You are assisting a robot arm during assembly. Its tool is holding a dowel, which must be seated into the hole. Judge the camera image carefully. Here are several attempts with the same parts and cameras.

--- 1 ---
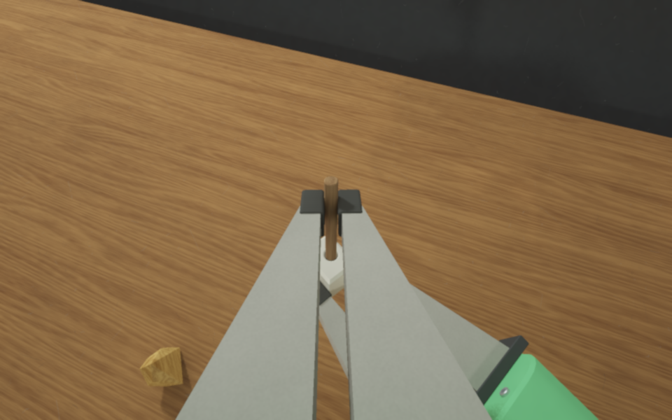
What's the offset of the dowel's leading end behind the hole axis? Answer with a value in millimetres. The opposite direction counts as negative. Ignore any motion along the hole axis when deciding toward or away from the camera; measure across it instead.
-5.6
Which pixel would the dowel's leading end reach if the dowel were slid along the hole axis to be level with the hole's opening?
(331, 263)

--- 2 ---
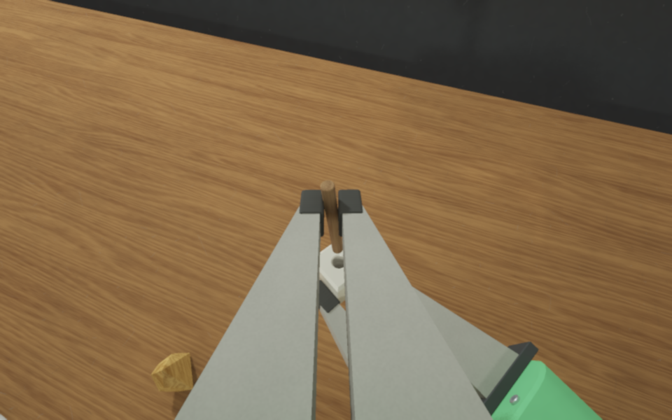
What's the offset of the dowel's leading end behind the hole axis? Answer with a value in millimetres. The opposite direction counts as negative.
1.8
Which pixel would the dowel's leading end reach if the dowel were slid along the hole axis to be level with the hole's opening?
(337, 258)

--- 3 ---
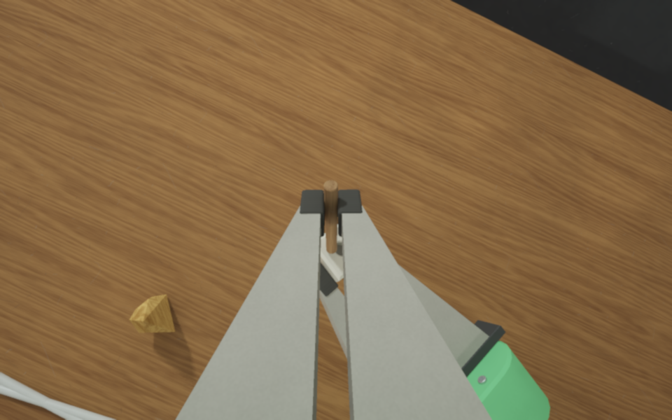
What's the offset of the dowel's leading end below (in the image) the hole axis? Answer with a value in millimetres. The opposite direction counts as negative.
0.8
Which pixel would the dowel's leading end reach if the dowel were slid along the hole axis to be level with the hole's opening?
(331, 249)

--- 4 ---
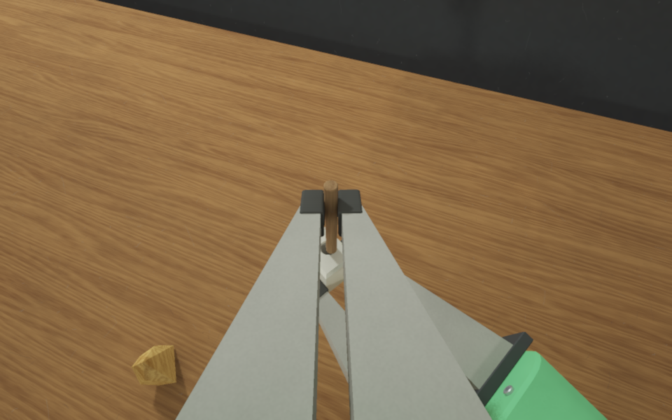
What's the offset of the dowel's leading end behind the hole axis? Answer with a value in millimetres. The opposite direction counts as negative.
-1.0
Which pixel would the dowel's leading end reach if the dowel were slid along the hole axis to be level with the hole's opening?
(331, 249)

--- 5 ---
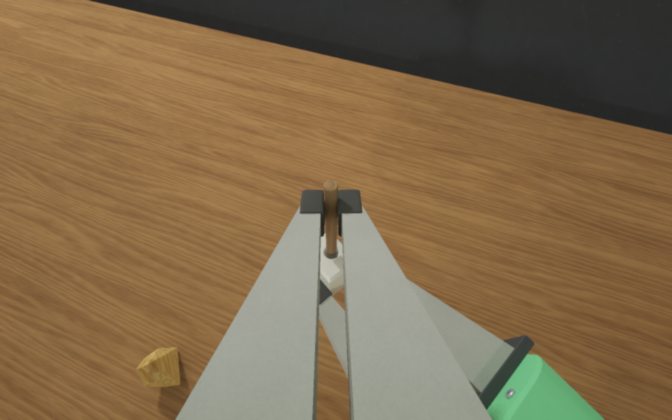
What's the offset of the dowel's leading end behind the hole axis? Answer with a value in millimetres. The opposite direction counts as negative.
0.0
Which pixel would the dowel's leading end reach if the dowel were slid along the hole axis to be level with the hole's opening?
(331, 252)

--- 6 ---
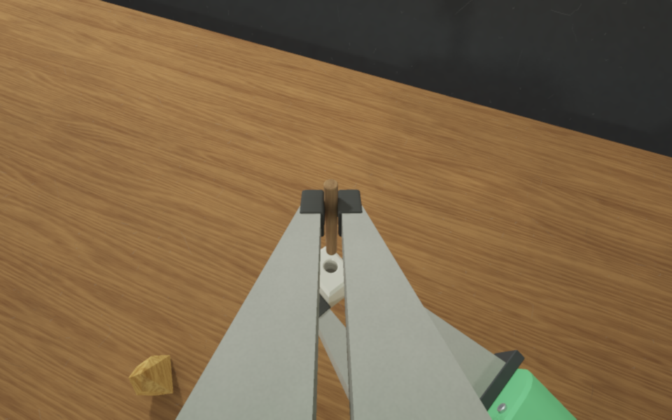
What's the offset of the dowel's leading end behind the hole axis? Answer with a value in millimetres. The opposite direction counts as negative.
3.7
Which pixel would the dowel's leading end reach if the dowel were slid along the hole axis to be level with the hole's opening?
(330, 259)

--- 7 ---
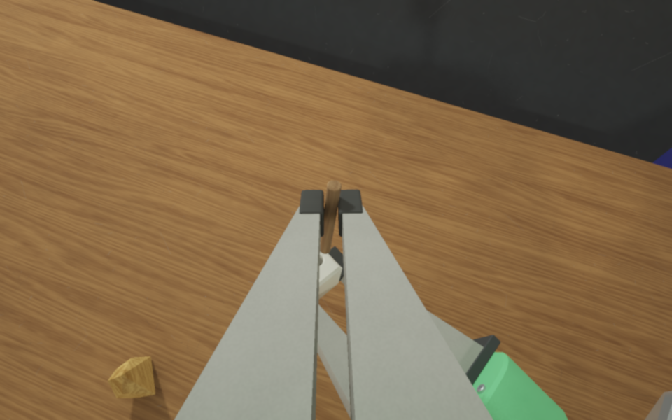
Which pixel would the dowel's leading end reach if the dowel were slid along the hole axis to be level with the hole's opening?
(323, 260)

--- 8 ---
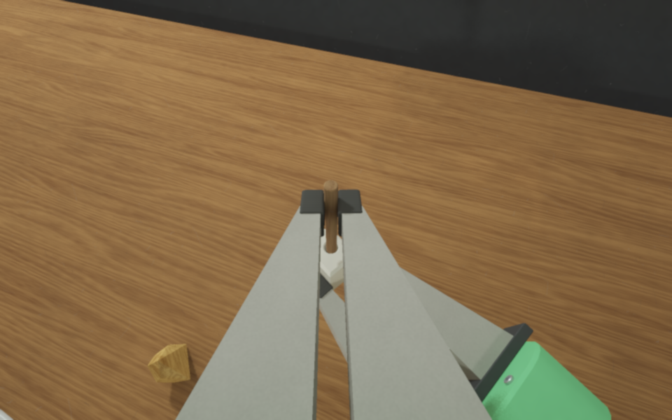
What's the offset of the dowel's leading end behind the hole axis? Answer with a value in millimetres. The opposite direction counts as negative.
-4.1
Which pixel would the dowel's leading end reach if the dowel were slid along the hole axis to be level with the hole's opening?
(331, 253)
